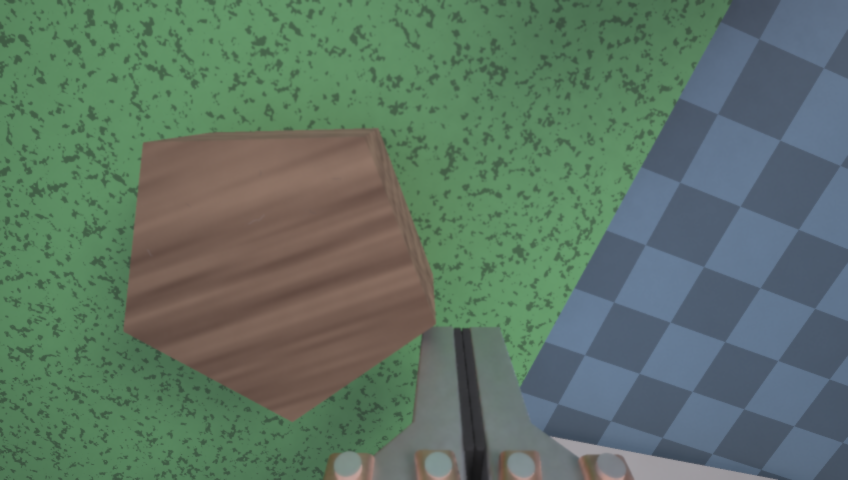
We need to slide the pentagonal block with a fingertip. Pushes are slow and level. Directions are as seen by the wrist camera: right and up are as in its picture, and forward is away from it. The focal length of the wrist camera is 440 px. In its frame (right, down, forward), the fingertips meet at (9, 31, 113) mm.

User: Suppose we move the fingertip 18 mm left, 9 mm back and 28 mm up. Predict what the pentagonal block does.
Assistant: It slides, and turns counterclockwise by about 30° (seen from above).

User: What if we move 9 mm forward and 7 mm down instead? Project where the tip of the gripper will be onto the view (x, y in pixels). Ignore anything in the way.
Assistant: (456, 376)
